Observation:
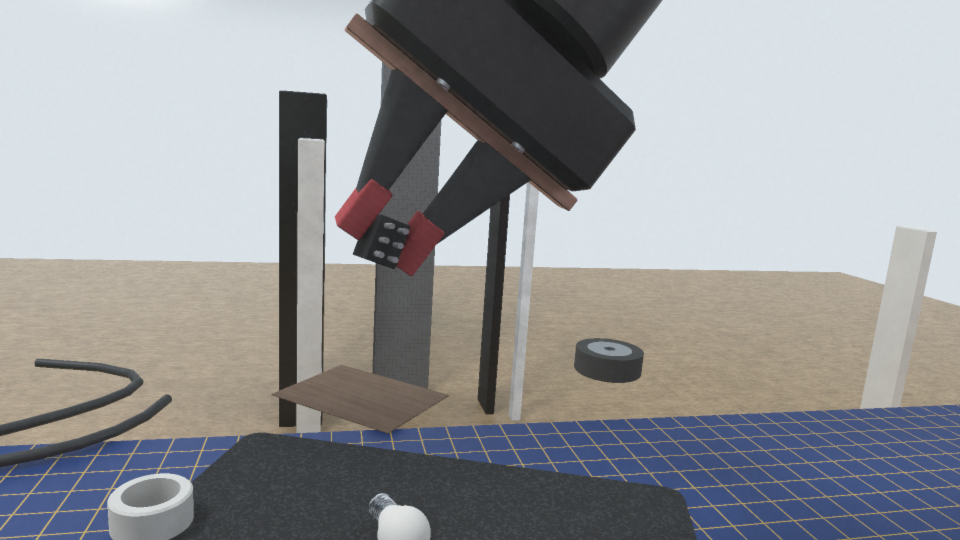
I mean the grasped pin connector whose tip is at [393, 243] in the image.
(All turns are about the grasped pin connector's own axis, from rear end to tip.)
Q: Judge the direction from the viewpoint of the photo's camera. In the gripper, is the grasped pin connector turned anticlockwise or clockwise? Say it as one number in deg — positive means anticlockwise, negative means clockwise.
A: 14

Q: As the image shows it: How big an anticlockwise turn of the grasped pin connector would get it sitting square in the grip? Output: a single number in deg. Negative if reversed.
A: -14
